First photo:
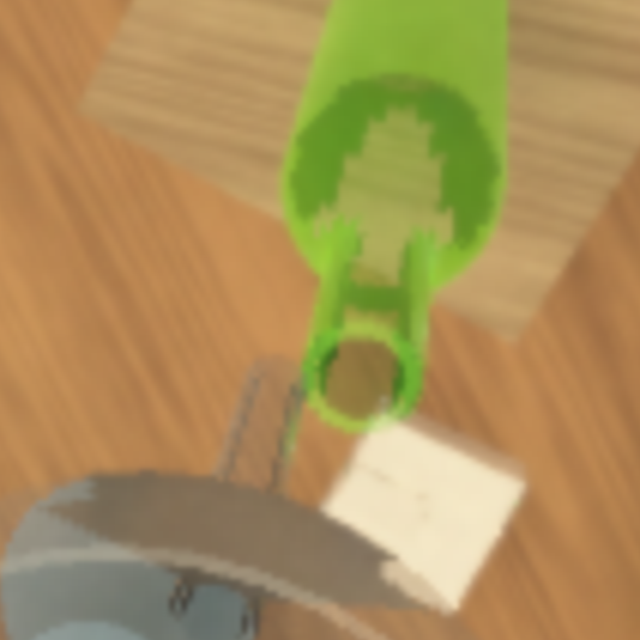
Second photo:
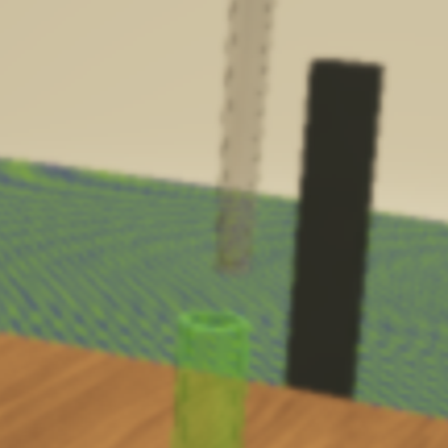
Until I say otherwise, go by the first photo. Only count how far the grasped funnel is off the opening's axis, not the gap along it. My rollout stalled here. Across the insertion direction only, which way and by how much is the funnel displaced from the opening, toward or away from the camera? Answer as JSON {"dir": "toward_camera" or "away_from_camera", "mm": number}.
{"dir": "toward_camera", "mm": 1.7}
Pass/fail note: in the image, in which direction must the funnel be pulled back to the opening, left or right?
Right
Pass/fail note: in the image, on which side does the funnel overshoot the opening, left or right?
Left
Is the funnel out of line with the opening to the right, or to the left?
left
